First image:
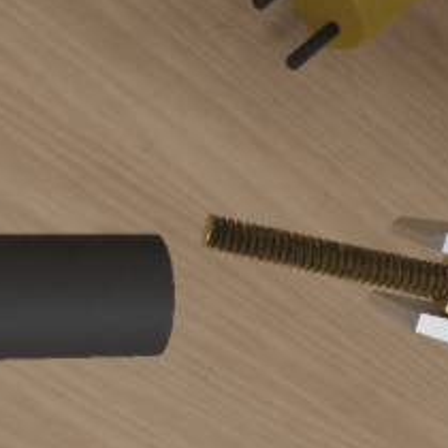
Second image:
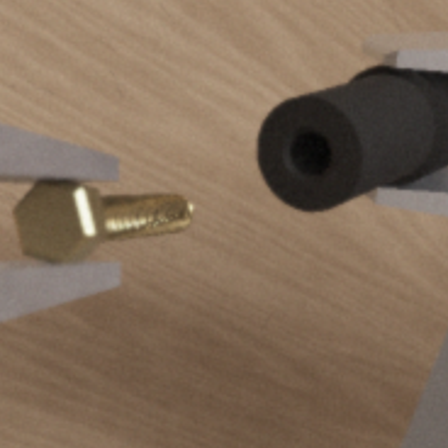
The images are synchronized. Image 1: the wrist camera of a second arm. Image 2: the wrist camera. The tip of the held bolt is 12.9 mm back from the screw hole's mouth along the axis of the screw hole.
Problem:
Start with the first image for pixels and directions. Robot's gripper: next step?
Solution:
Tilt the held bolt's tail end 13° up in the image and 13° away from the camera, pivoting on its tip. Move the held bolt 9.5 mm down in the image and 14.4 mm towards the camera. Then guide it straight in.

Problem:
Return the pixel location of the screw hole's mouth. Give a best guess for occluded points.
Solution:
(154, 294)

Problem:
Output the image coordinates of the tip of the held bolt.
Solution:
(205, 230)

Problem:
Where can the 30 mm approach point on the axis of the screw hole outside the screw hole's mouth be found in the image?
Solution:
(351, 291)

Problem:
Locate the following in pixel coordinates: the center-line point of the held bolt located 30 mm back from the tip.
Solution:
(394, 272)

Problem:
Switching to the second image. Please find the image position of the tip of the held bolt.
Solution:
(175, 213)

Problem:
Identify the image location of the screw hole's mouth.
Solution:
(307, 154)

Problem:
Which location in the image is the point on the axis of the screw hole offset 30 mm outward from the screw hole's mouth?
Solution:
(199, 193)

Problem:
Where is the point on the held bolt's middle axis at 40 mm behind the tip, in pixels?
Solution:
(62, 221)

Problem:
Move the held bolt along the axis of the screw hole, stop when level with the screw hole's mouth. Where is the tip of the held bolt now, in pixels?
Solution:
(220, 196)

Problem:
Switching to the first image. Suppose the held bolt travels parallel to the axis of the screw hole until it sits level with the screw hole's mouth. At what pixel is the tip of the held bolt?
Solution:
(126, 231)

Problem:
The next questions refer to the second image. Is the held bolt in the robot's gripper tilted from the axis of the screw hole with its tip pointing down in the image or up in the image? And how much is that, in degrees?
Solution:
down, 5°
